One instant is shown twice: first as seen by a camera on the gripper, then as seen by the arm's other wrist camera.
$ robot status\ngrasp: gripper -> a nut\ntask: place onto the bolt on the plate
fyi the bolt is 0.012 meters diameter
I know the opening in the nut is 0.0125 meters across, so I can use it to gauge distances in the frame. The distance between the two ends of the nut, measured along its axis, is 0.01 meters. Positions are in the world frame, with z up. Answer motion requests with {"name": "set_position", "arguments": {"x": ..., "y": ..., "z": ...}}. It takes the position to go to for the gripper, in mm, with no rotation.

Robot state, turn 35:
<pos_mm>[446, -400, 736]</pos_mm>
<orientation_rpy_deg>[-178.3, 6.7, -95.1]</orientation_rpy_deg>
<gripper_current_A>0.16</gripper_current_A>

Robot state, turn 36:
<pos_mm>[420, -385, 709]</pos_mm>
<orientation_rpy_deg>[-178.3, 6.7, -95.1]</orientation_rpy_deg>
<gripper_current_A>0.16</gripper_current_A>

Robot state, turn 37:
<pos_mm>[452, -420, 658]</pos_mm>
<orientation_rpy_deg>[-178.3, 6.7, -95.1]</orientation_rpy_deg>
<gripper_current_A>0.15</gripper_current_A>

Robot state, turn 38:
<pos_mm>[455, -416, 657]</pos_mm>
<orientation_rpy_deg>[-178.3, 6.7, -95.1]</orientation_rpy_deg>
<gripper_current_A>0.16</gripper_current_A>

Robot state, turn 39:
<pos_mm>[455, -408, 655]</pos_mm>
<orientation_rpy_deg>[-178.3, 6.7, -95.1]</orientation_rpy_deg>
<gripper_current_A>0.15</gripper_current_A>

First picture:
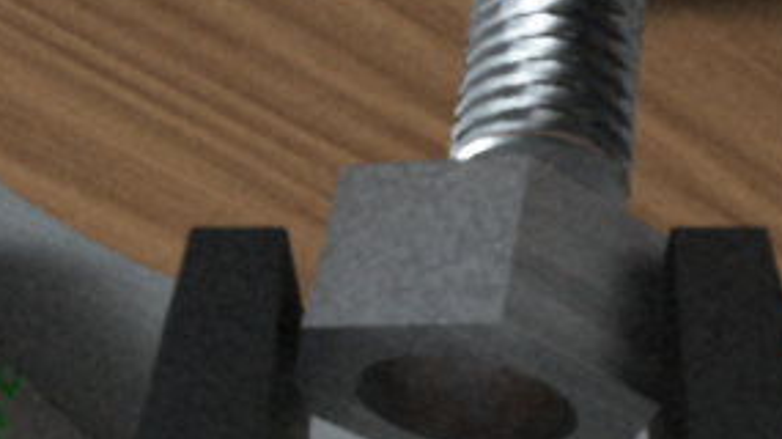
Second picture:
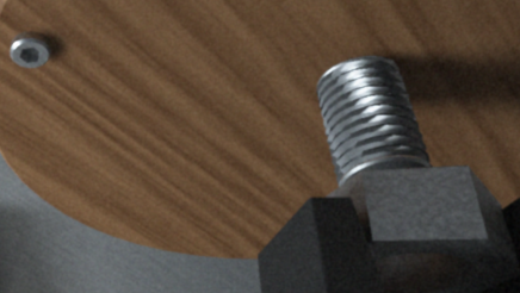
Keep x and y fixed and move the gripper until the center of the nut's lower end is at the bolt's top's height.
{"name": "set_position", "arguments": {"x": 455, "y": -408, "z": 648}}
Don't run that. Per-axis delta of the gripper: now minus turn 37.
[3, 12, -3]
